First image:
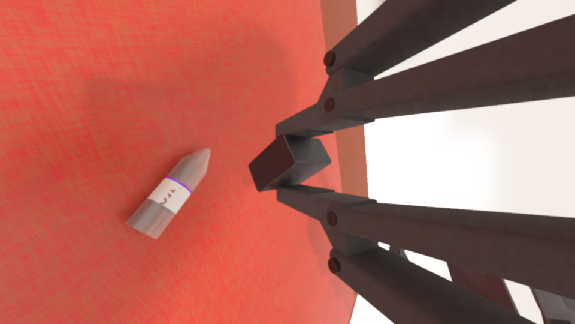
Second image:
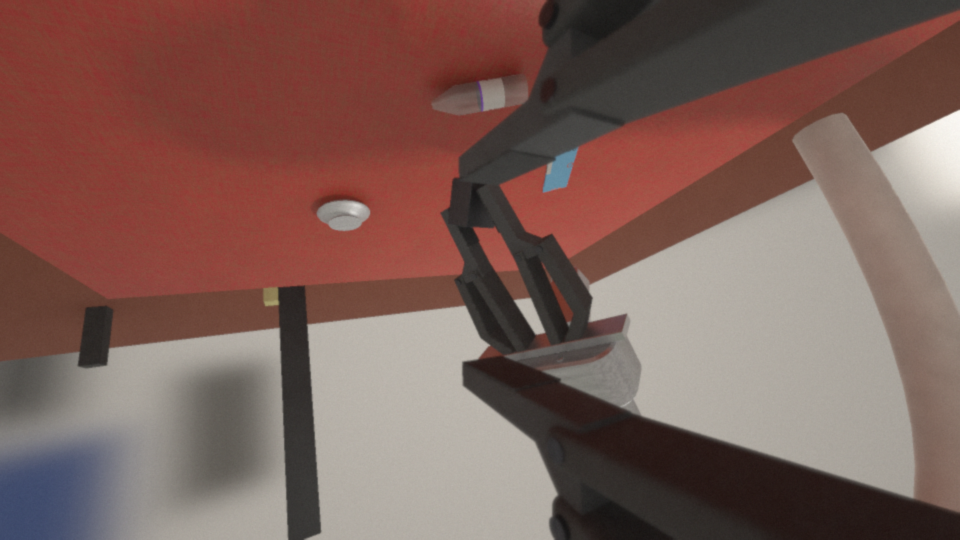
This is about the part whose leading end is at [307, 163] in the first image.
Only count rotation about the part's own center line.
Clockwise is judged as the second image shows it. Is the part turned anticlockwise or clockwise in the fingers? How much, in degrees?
29° clockwise
